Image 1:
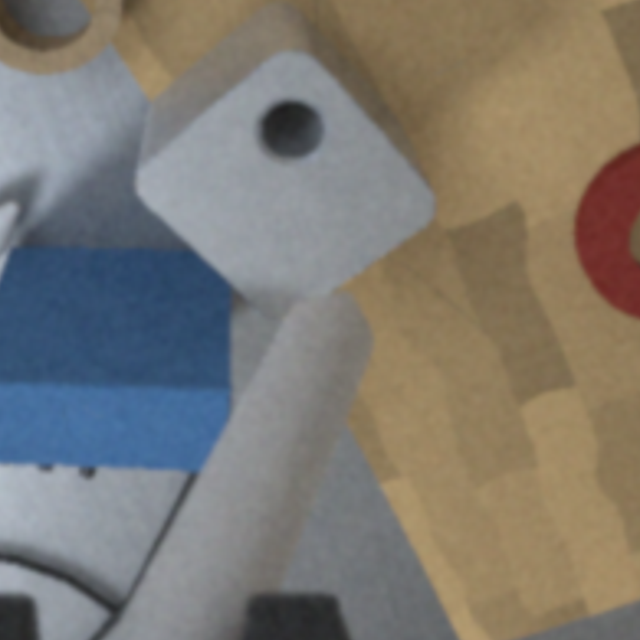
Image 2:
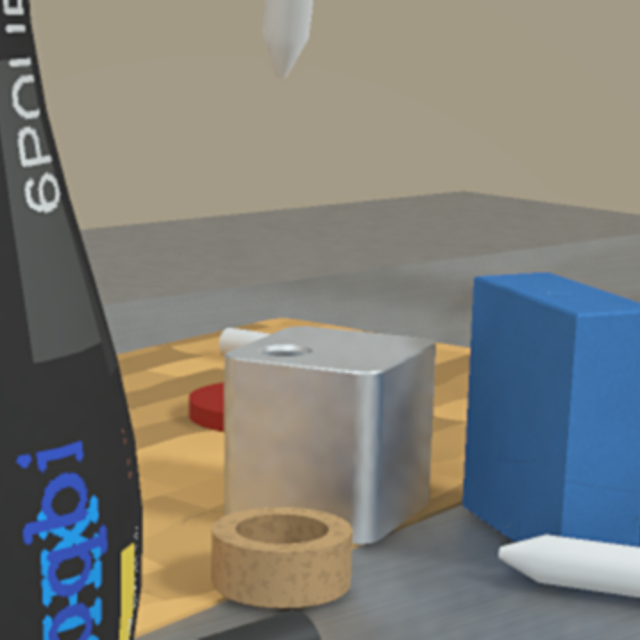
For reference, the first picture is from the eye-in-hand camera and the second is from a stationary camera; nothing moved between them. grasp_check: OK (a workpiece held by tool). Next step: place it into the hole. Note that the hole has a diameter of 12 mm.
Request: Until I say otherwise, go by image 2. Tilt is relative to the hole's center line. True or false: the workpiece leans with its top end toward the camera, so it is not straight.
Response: True

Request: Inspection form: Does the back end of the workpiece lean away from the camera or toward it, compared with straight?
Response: The back end leans 16° toward the camera.

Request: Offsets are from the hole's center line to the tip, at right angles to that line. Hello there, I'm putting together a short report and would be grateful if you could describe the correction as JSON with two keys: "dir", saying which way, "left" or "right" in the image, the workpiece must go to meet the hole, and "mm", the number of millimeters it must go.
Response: {"dir": "right", "mm": 2}

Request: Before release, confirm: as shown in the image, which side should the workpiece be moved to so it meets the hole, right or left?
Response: Right

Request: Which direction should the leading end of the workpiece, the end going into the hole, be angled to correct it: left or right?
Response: right

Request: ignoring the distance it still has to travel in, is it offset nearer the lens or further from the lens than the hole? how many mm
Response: further from the lens, 2 mm

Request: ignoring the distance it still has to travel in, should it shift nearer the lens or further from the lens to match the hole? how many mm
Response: nearer the lens, 2 mm

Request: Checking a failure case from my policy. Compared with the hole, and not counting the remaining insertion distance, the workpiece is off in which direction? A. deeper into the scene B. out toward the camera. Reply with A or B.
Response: A
